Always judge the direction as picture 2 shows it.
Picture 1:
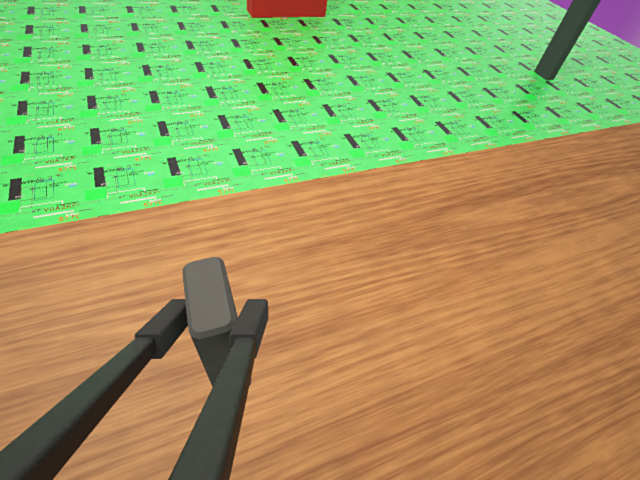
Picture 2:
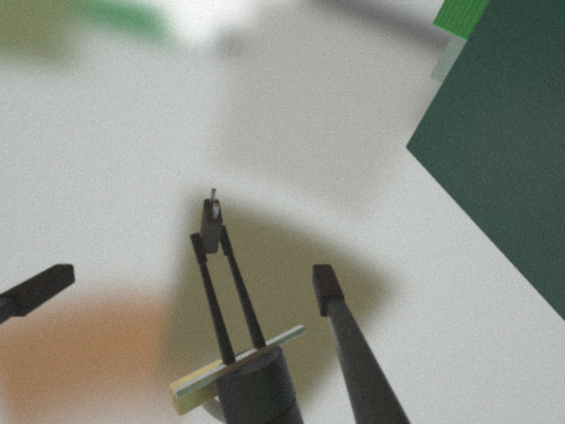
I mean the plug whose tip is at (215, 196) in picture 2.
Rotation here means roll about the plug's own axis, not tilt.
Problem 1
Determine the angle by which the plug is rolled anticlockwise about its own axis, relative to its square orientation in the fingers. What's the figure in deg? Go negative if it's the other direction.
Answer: -18
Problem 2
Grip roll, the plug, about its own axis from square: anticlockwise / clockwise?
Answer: clockwise
